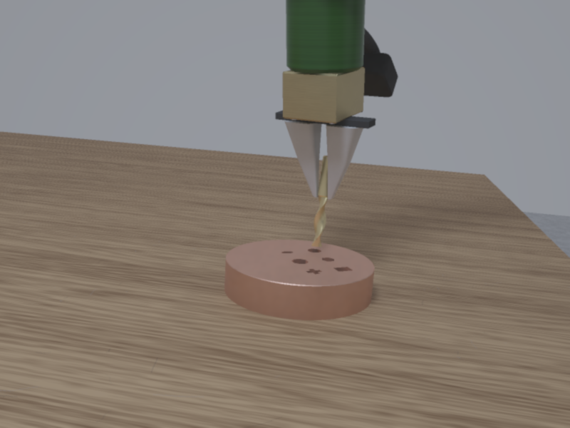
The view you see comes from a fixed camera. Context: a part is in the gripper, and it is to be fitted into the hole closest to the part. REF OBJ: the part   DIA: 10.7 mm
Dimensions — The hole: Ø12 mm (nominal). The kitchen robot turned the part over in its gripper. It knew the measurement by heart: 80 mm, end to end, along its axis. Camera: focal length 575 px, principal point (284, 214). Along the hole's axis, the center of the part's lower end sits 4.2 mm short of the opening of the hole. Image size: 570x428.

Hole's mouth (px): (314, 250)
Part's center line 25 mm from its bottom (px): (320, 218)
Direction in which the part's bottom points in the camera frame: [-0.13, 0.99, 0.07]
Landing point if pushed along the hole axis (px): (316, 250)
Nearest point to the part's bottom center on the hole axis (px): (314, 246)
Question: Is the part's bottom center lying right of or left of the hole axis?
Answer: Right
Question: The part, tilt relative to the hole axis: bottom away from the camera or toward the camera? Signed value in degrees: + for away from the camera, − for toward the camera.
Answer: -9
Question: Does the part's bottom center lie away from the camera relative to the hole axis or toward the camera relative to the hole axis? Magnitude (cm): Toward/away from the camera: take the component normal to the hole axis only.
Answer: Can't tell exactly from this view: somewhere between 0.90 cm toward and 0.50 cm away. A closer look or another angle would help.
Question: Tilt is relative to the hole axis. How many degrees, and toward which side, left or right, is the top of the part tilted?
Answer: 3 degrees, right
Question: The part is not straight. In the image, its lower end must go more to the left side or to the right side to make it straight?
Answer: right
